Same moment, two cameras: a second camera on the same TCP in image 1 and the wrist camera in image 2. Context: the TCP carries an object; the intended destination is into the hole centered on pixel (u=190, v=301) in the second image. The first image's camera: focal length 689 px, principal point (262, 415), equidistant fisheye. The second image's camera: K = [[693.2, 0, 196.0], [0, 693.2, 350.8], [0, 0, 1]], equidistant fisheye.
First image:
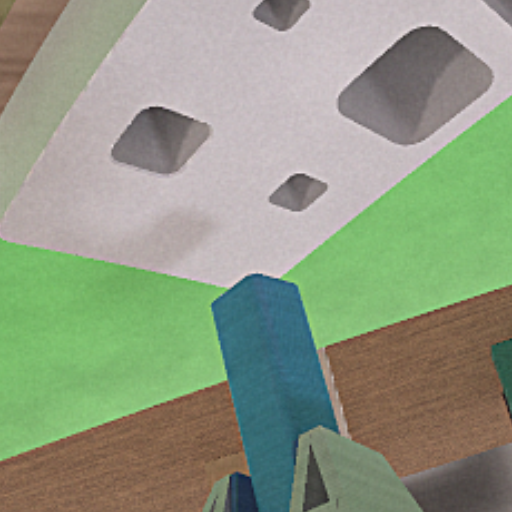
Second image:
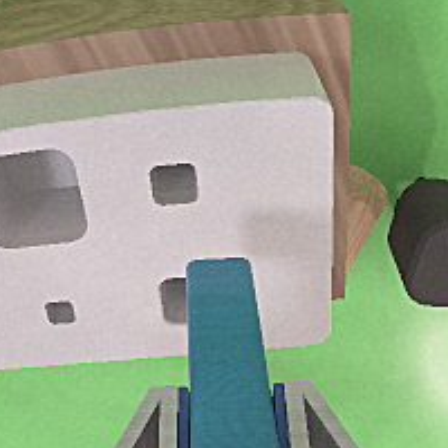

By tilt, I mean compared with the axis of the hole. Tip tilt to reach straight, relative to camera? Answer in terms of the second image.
2° toward the camera.

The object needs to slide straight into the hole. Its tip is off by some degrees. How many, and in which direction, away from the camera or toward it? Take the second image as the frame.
2 degrees, away from the camera.

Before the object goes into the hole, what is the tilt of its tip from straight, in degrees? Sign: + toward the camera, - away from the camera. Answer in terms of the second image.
-2°

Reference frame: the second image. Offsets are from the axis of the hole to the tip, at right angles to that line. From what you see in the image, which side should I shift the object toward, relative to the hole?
The left

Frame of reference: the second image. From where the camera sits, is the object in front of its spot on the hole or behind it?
in front

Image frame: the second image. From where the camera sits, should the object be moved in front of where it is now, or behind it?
behind

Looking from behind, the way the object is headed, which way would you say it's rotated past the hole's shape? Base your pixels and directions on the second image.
Clockwise.

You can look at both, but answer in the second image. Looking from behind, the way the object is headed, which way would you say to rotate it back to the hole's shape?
Counterclockwise.
